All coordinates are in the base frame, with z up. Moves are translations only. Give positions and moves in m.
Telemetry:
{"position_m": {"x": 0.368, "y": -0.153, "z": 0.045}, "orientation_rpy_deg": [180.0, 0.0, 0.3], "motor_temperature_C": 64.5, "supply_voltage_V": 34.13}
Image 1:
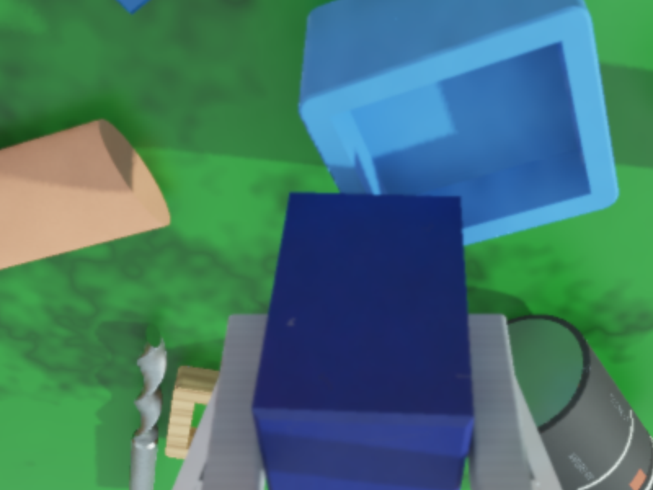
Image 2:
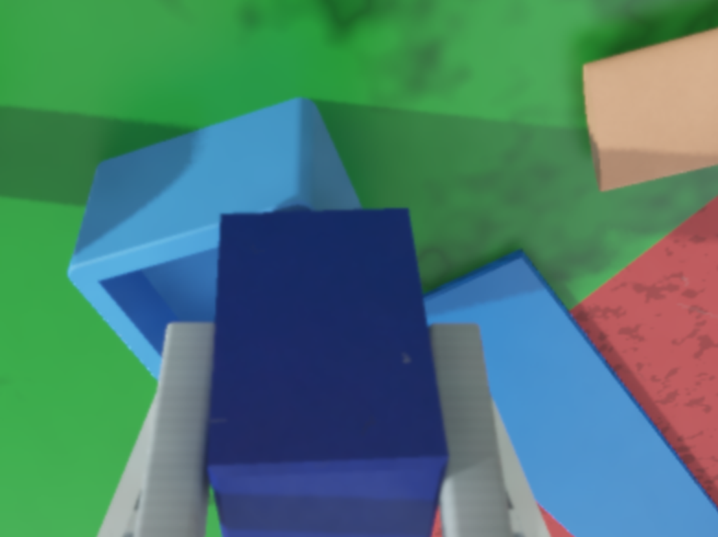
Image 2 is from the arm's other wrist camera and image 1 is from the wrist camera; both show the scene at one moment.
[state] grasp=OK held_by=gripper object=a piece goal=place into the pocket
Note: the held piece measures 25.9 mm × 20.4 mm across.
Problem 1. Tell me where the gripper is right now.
{"x": 0.368, "y": -0.153, "z": 0.045}
